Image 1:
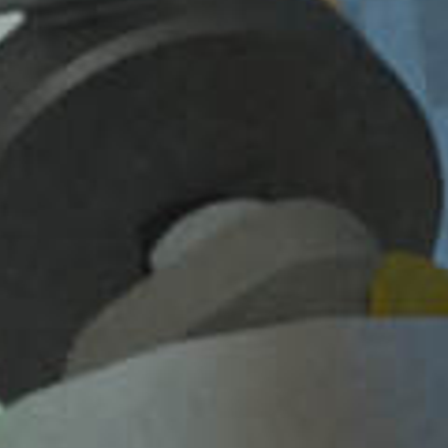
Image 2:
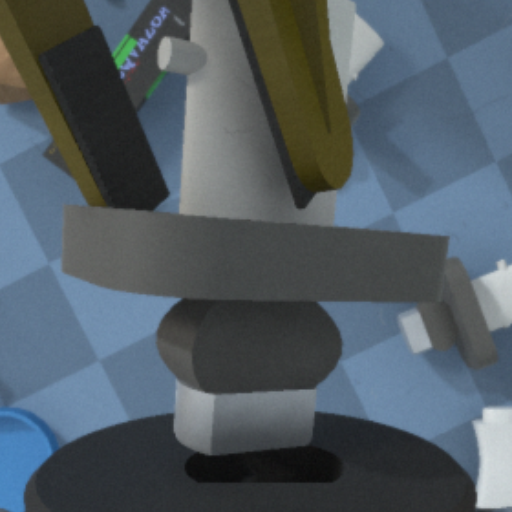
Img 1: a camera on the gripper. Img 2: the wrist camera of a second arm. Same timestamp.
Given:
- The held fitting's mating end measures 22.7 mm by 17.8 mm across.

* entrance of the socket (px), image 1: (200,276)
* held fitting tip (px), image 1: (224,266)
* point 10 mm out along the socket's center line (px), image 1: (221,319)
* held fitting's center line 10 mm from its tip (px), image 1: (248,314)
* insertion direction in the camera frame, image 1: [-0.35, -0.63, 0.69]
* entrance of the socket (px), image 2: (264,464)
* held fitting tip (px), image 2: (242,438)
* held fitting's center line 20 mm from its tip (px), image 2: (252,318)
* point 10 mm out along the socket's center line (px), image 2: (264,404)
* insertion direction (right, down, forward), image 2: [0.00, 0.98, 0.20]
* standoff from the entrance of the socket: 3.6 mm
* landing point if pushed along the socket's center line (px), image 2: (242,459)
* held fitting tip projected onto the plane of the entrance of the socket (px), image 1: (216,251)
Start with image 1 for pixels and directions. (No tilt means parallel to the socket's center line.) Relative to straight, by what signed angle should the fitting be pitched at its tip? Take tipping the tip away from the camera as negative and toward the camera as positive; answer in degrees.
-5°
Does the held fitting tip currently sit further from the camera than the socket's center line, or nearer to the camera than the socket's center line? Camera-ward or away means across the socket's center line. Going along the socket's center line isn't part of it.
nearer
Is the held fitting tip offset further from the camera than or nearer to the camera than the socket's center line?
nearer
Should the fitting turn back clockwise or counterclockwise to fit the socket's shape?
clockwise
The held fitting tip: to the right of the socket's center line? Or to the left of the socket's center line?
right
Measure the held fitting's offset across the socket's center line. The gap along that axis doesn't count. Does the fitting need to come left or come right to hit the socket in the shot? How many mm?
Left, 3.5 mm
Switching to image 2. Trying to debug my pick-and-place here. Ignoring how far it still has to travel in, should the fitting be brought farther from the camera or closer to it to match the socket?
Closer
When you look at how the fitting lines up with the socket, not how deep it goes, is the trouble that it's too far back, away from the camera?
Yes
